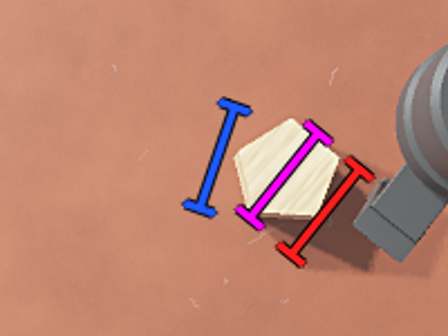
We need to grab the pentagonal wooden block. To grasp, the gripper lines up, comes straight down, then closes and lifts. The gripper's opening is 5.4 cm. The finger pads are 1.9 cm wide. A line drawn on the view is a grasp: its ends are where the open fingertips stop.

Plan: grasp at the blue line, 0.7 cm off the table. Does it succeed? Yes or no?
No
